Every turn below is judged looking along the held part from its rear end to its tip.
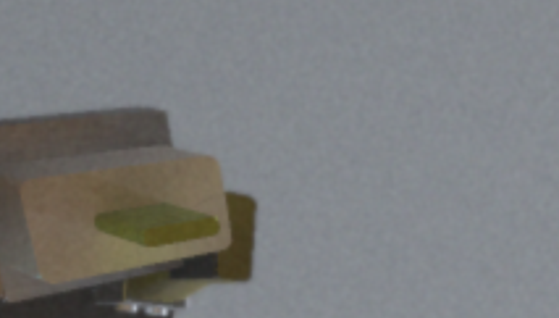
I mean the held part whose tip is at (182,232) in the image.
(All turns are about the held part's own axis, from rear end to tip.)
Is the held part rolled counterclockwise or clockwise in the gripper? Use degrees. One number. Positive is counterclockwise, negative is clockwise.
-20

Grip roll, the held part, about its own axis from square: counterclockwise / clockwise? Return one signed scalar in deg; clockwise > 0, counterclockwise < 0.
+20

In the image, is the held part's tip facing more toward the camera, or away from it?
Toward
